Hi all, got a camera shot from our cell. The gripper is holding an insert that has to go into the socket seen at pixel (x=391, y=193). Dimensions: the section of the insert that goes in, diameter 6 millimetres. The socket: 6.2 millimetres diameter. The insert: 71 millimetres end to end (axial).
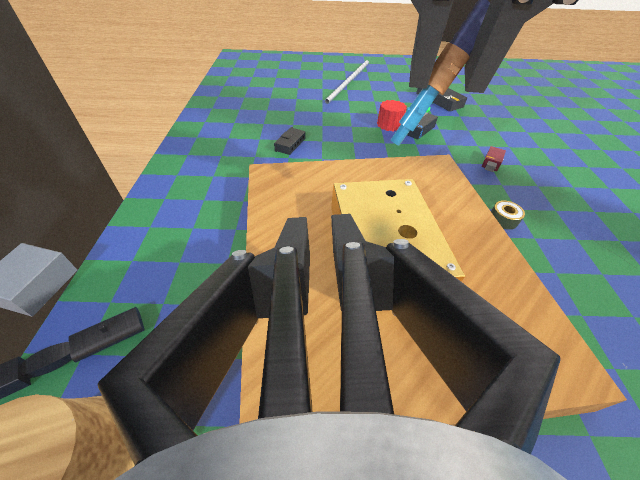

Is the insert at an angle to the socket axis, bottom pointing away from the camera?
No

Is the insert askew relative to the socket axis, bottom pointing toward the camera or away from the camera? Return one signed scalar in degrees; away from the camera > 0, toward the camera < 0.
-24

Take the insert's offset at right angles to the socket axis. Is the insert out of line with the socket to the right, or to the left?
left

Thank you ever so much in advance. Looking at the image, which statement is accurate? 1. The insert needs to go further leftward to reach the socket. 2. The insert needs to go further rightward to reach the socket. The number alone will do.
2

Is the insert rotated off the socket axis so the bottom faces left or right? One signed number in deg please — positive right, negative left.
-22

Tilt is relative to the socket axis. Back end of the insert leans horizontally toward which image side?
Right

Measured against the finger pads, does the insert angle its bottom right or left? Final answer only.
Left

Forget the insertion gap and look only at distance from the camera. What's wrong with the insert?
Too far from the camera.

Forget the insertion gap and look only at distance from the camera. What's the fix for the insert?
Move it toward the camera.
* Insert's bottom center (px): [394, 142]
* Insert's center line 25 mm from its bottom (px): [423, 100]
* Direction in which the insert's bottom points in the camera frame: [-0.49, 0.74, 0.46]
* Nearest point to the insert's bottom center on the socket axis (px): [402, 148]
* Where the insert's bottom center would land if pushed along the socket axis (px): [384, 187]
